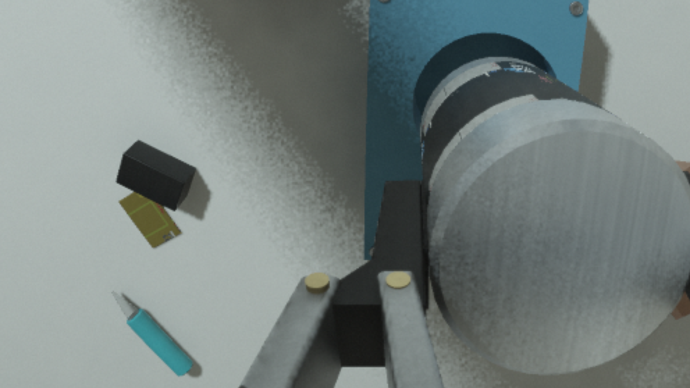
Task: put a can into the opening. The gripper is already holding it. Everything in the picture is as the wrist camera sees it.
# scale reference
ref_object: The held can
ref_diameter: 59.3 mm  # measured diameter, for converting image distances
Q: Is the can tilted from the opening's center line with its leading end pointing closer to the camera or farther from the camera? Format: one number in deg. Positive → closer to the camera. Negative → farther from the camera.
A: -6.5
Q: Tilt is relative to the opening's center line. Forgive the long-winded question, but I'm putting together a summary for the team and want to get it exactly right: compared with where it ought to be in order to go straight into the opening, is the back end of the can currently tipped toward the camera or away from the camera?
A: Toward
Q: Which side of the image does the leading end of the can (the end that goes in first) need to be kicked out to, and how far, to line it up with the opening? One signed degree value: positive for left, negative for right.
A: -3.8°
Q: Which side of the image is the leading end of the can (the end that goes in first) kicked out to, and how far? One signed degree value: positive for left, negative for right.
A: 3.8°
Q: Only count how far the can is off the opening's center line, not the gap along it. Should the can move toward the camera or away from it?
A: toward
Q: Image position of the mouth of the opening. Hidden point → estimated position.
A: (487, 106)
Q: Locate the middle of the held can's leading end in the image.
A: (497, 132)
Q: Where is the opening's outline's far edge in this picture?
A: (506, 172)
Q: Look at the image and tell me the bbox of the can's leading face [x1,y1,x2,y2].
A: [425, 61, 566, 200]
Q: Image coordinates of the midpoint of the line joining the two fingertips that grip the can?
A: (542, 205)
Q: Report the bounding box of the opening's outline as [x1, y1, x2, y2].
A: [412, 32, 561, 175]
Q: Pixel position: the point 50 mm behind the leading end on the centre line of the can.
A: (519, 169)
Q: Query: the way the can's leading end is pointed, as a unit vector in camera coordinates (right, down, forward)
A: [-0.02, -0.23, 0.97]
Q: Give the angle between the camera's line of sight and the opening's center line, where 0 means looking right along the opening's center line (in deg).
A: 18.7 degrees
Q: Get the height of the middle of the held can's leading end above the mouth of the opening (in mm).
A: 29 mm
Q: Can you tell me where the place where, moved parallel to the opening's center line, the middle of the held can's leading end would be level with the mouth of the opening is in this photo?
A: (490, 109)
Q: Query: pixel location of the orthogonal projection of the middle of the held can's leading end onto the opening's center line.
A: (494, 129)
